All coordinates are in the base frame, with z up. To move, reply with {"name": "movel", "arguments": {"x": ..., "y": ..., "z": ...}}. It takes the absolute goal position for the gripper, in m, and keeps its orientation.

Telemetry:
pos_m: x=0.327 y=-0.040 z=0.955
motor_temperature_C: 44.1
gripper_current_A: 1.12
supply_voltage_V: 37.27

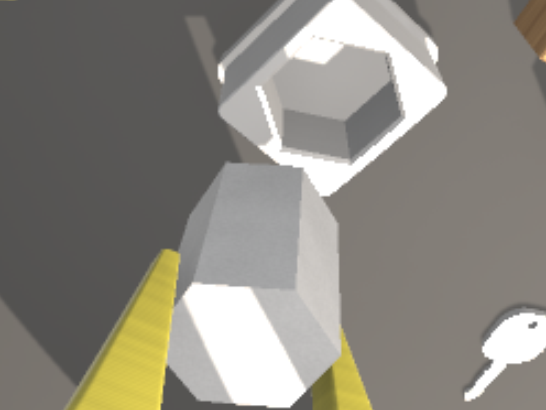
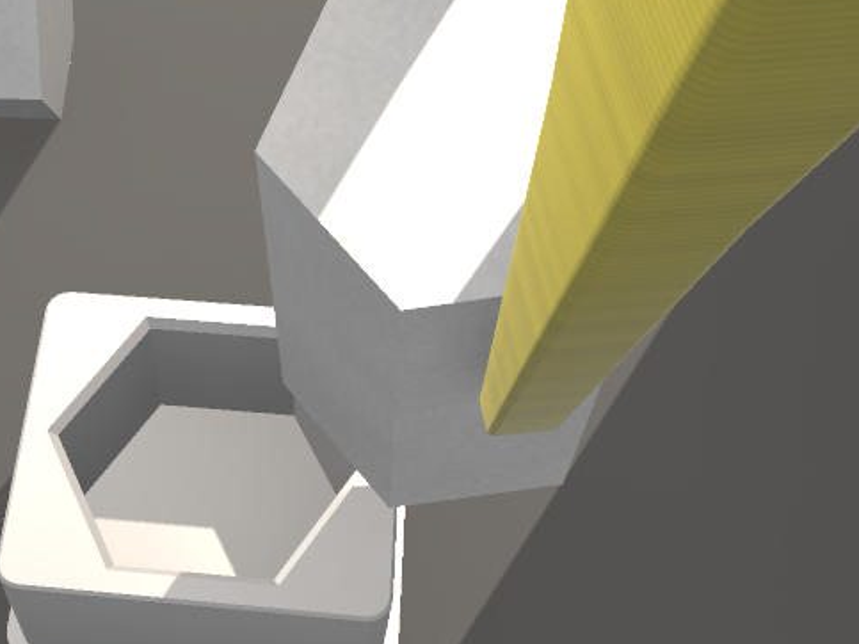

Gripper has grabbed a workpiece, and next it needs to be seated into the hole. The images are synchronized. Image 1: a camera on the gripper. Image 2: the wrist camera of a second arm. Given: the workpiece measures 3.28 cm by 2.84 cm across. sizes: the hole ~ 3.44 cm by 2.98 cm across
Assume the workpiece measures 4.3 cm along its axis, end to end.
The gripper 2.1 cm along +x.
{"name": "movel", "arguments": {"x": 0.348, "y": -0.040, "z": 0.955}}
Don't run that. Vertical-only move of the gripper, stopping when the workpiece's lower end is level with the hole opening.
{"name": "movel", "arguments": {"x": 0.327, "y": -0.040, "z": 0.935}}
